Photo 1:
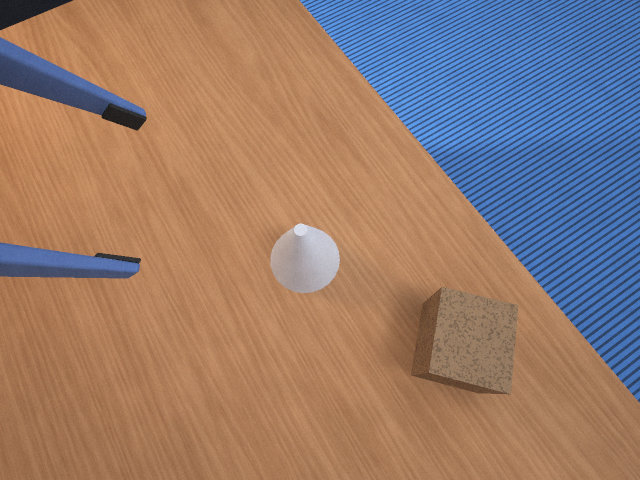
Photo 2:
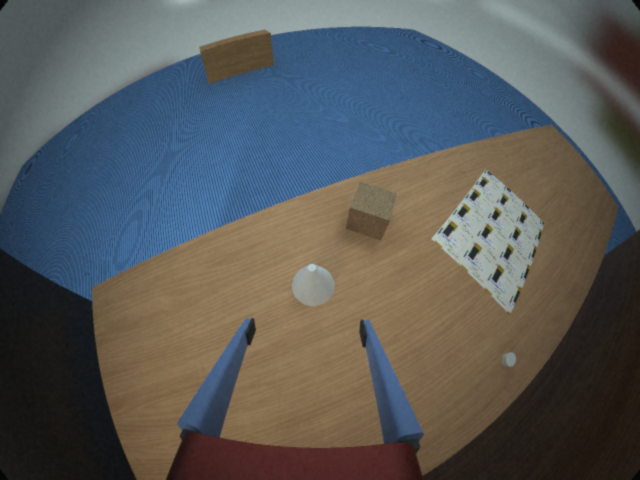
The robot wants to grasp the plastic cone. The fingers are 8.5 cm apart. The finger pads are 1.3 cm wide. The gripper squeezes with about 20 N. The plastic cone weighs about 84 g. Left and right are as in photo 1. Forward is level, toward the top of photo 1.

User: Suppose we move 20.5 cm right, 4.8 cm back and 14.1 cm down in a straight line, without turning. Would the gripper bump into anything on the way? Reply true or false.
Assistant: true
